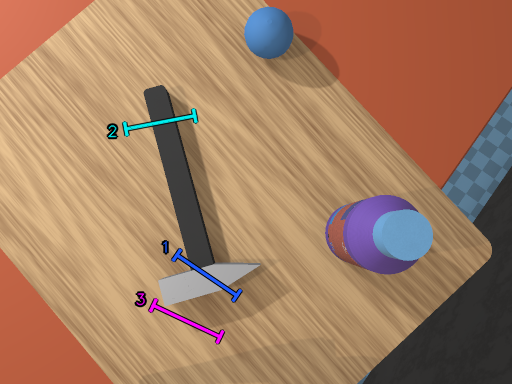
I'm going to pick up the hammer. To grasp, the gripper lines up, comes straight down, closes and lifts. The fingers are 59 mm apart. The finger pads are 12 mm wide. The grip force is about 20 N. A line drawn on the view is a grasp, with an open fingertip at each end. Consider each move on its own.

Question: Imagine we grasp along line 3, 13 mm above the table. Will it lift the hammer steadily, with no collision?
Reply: No.

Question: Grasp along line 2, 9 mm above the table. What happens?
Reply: It swings in the fingers, since they grip too far from its center of mass.
